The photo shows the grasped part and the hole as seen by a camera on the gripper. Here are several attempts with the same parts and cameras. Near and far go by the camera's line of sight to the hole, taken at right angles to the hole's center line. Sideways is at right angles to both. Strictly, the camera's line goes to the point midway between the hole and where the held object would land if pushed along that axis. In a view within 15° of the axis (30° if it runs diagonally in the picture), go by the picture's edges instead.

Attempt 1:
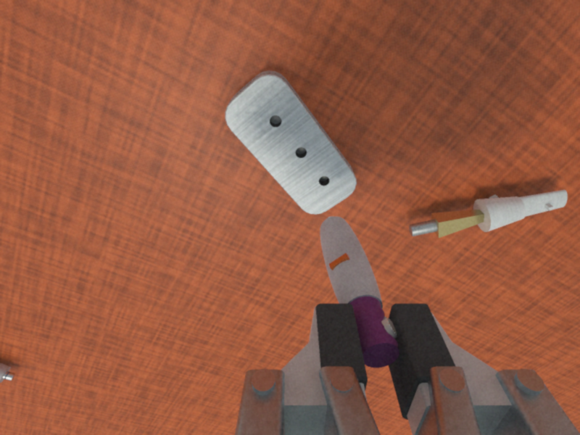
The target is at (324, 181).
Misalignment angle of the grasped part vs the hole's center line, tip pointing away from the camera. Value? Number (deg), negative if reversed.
1
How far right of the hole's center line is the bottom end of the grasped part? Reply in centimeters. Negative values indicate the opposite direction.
-0.1
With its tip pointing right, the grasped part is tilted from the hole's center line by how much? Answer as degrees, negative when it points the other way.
-4
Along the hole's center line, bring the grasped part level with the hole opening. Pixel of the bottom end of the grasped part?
(323, 188)

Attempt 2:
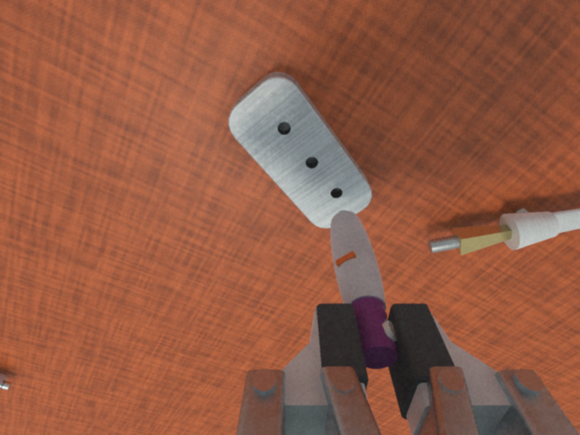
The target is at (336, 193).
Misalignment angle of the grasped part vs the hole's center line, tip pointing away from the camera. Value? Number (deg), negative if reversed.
0
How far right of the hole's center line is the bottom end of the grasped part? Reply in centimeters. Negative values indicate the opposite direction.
0.0
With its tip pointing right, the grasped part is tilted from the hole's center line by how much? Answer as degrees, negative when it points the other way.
0
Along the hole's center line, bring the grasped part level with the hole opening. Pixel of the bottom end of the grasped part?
(338, 198)

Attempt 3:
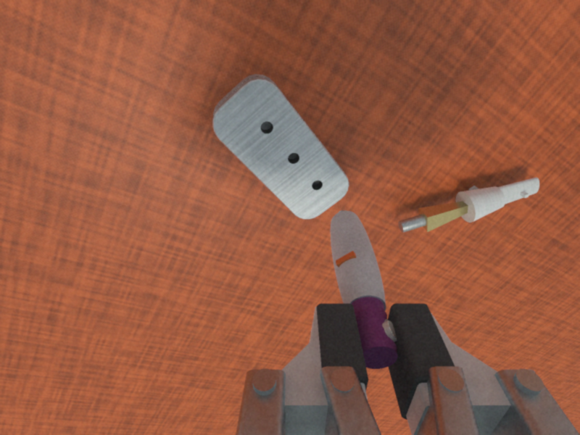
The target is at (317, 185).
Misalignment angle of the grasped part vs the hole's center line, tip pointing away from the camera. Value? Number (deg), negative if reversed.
5
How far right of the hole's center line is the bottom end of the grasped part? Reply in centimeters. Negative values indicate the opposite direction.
0.4
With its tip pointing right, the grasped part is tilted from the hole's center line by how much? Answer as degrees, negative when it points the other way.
9
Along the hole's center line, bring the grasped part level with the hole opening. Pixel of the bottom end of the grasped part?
(326, 185)

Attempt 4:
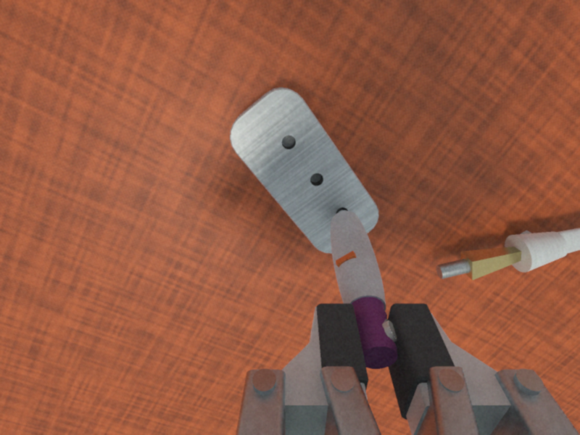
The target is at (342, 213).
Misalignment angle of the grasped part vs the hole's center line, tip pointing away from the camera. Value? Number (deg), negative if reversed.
-6
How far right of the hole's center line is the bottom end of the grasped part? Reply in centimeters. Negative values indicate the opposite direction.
0.0
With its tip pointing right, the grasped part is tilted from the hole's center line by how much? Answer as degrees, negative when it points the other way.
9
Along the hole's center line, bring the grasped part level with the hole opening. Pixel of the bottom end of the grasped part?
(342, 213)

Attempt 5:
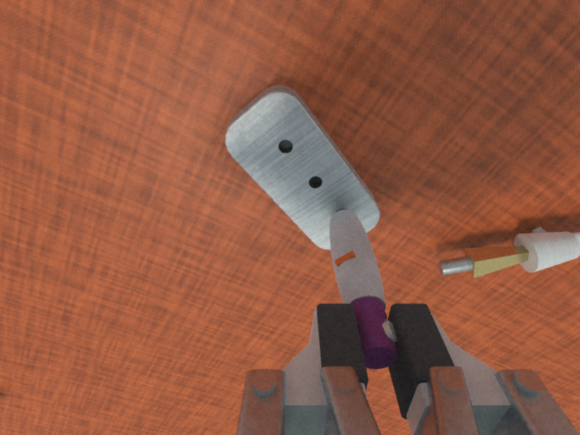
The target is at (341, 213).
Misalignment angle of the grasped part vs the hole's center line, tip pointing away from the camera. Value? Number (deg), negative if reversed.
0
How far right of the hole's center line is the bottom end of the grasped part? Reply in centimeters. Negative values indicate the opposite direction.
0.0
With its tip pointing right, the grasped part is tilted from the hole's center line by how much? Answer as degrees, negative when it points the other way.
0
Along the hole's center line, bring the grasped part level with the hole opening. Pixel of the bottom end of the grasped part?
(341, 213)

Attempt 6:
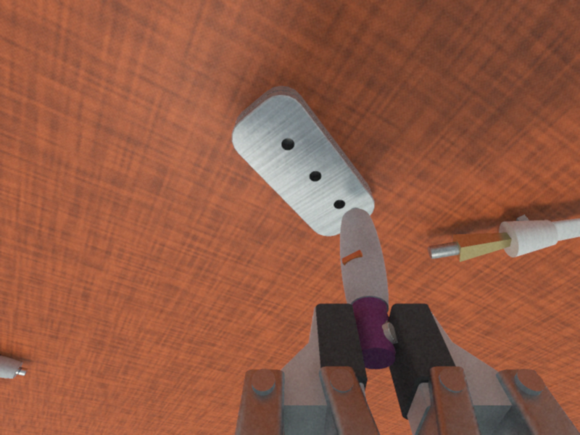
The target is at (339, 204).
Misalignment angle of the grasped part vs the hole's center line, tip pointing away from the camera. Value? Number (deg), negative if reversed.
5
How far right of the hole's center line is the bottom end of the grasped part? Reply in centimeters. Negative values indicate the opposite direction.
0.5
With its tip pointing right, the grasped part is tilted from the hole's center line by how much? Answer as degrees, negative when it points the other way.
4
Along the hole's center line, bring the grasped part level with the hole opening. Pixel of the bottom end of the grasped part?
(350, 195)
